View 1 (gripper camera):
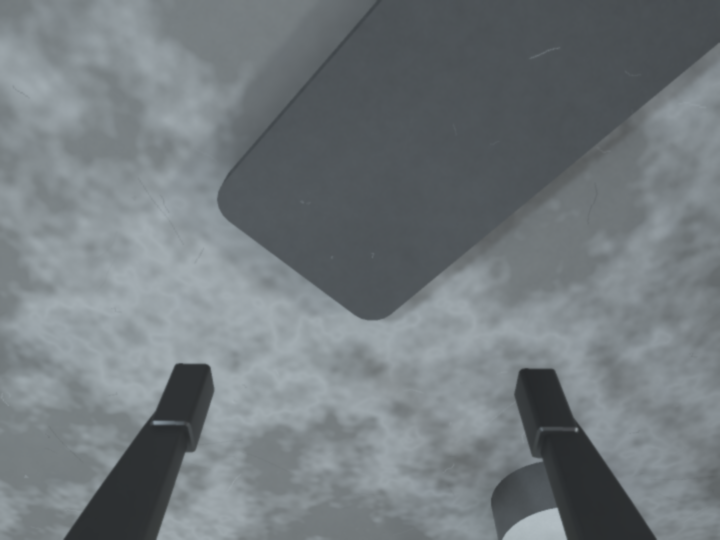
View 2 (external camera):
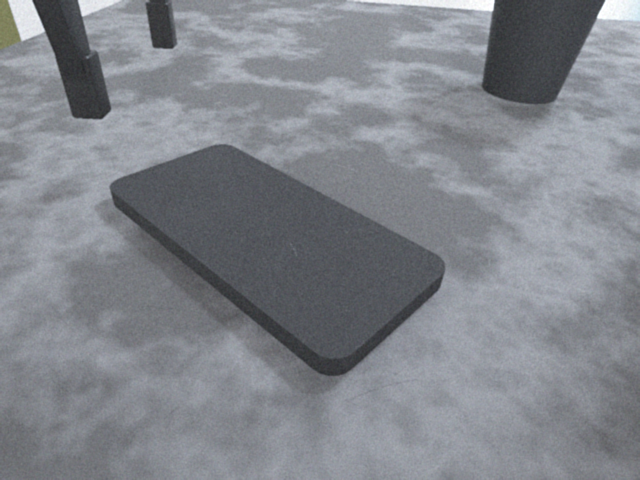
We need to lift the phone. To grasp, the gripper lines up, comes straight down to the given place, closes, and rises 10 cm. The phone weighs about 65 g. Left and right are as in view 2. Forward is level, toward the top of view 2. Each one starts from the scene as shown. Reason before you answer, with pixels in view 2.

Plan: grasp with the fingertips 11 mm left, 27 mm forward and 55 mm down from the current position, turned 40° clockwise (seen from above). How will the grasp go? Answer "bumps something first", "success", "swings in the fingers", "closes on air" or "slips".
Open fingertips: (82, 192) and (209, 144)
Their height above the table: 2 mm
Way in: clear.
Between the pads: nothing. They close 6 mm to the side of it.
Answer: closes on air

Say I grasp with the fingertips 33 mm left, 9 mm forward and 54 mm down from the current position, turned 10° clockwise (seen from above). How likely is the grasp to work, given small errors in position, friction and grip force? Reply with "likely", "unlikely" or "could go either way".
Open fingertips: (43, 222) and (133, 146)
Their height above the table: 4 mm
Way in: clear.
Between the pads: nothing. They close 11 mm to the side of it.
Answer: unlikely
